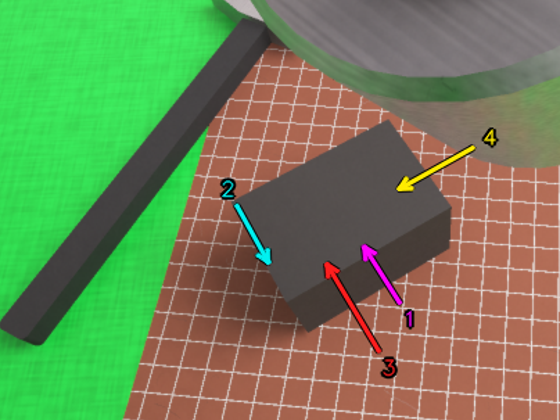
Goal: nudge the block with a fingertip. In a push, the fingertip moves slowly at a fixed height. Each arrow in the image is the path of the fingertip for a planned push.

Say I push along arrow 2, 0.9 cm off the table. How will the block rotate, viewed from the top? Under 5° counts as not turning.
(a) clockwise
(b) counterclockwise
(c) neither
b
